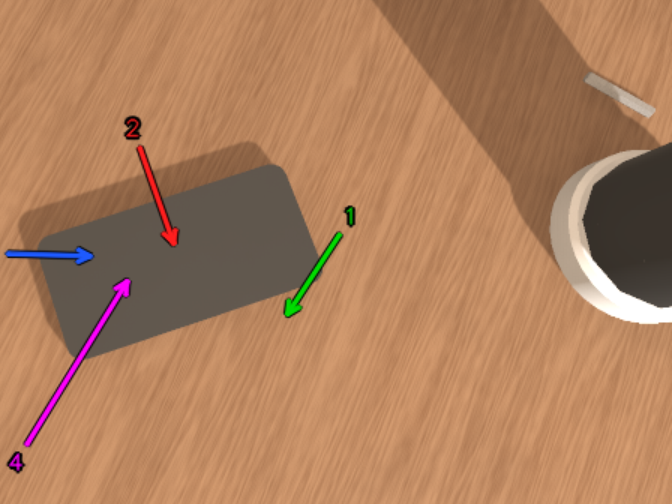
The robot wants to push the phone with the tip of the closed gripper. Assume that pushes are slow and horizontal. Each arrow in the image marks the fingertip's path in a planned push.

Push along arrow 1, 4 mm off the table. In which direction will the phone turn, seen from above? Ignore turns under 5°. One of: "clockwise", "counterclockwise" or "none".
clockwise
